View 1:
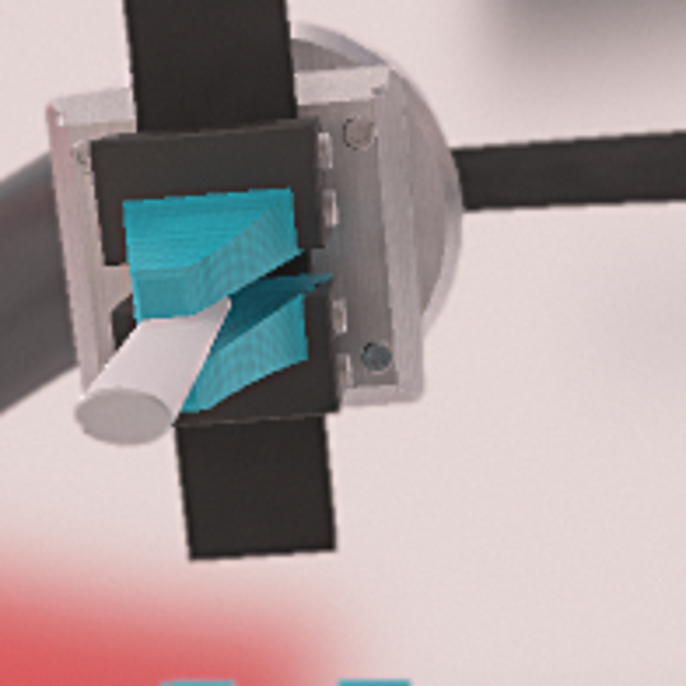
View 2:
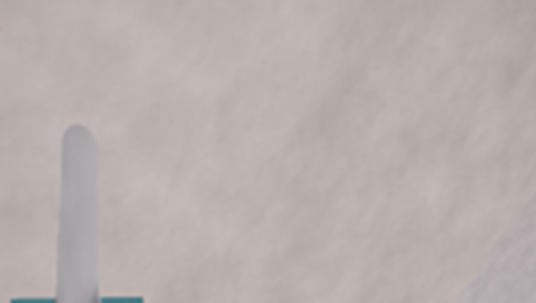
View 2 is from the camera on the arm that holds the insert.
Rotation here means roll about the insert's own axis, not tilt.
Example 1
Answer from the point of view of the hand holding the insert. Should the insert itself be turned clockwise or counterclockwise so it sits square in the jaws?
clockwise

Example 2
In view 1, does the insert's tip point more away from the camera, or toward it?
toward

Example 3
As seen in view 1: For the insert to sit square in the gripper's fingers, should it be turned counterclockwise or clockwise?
counterclockwise
